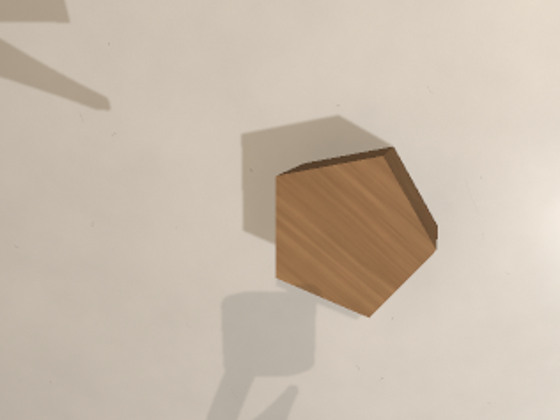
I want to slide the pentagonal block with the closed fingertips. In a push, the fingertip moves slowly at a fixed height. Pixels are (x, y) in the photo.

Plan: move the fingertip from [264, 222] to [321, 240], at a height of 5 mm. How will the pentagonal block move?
It slides, and turns counterclockwise by about 15° (seen from above).
